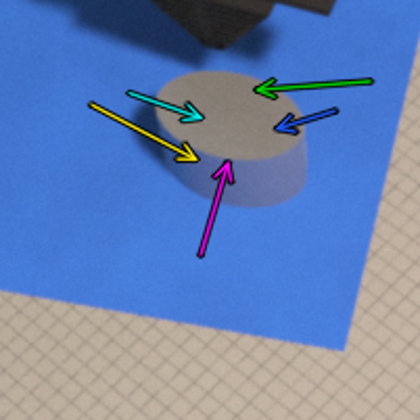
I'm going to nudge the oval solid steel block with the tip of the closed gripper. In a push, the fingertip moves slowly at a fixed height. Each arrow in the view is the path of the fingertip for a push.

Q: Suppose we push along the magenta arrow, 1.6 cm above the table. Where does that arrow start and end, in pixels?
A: From [200, 255] to [227, 163]

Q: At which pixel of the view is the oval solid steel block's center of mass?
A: [232, 139]

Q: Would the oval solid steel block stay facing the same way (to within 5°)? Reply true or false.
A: true
